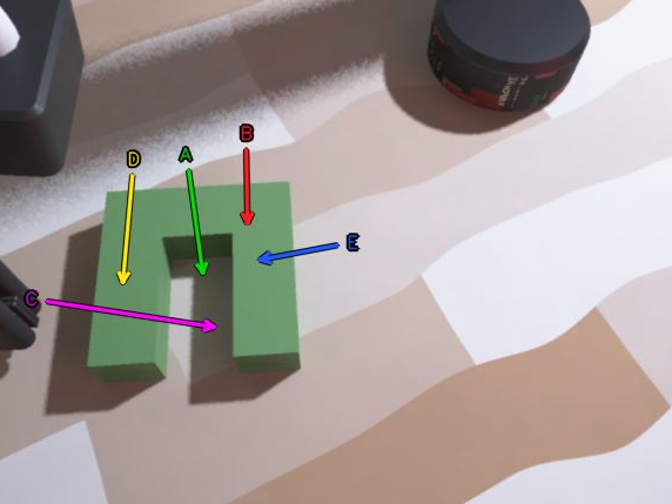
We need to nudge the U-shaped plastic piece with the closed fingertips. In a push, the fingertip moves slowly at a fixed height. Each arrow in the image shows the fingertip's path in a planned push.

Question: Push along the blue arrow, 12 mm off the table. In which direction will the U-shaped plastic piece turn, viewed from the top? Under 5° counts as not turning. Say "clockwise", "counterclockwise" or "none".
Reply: none
